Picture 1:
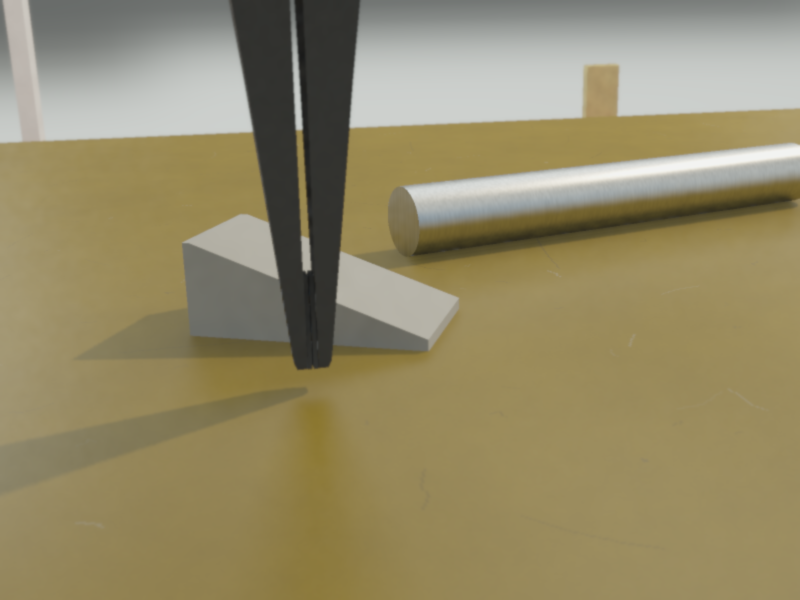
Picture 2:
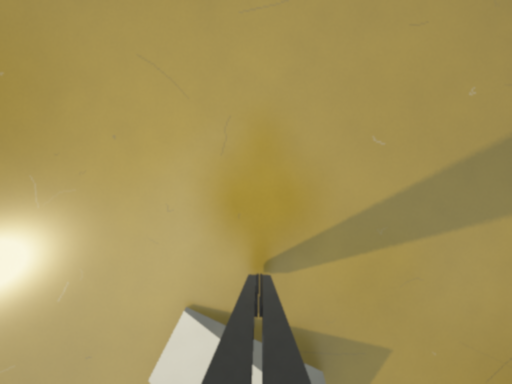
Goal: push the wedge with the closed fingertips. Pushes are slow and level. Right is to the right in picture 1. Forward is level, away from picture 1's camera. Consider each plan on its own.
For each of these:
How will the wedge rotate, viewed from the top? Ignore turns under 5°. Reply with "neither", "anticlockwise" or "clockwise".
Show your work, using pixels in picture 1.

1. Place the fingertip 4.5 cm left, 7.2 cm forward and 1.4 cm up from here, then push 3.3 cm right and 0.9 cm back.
Center of mass: (298, 289)
Path: (177, 237) to (287, 241)
Looking along the push, its line passes 1.3 cm left of the center of mass.
Pushing on the left turns it clockwise.
Answer: clockwise

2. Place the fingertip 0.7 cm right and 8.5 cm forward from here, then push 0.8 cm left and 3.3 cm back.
Center of mass: (298, 289)
Path: (358, 268) to (324, 299)
Looking along the push, its line passes 0.6 cm left of the center of mass.
Pushing on the left turns it clockwise.
Answer: clockwise

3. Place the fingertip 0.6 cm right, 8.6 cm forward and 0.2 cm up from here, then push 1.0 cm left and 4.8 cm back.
Center of mass: (298, 289)
Path: (354, 263) to (306, 309)
Looking along the push, its line passes 0.6 cm left of the center of mass.
Pushing on the left turns it clockwise.
Answer: clockwise

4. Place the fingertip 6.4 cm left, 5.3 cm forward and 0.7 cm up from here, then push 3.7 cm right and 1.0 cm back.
Center of mass: (298, 289)
Path: (96, 282) to (226, 288)
Looking along the push, its line passes 1.1 cm right of the center of mass.
Pushing on the right turns it counterclockwise.
Answer: anticlockwise

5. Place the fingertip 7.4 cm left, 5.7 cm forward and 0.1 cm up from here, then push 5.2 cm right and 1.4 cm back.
Center of mass: (298, 289)
Path: (66, 299) to (243, 309)
Looking along the push, its line passes 1.0 cm right of the center of mass.
Pushing on the right turns it counterclockwise.
Answer: anticlockwise
